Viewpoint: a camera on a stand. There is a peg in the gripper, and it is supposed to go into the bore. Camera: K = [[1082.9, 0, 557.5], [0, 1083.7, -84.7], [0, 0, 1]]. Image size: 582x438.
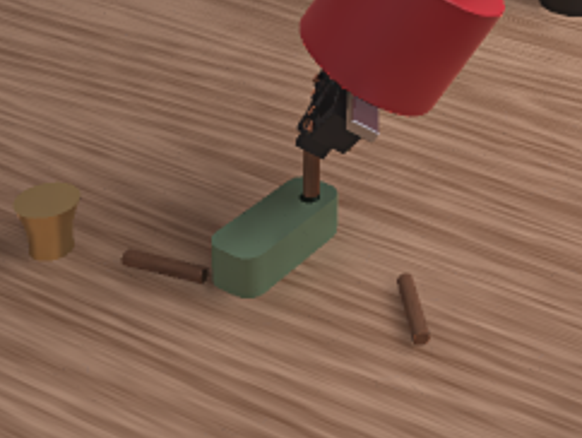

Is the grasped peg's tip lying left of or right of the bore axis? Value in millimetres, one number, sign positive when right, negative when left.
+0.9
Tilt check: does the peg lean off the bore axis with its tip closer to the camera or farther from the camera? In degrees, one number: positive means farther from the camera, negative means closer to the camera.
0
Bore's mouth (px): (309, 197)
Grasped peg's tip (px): (311, 194)
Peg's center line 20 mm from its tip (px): (311, 160)
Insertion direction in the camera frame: [-0.08, 0.94, 0.34]
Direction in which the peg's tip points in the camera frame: [-0.08, 0.94, 0.34]
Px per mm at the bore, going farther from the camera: 1.1
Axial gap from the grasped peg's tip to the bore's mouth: 1.2 mm
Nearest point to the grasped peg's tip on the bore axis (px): (309, 195)
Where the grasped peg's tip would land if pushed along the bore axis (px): (311, 195)
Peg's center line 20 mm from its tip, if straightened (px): (311, 160)
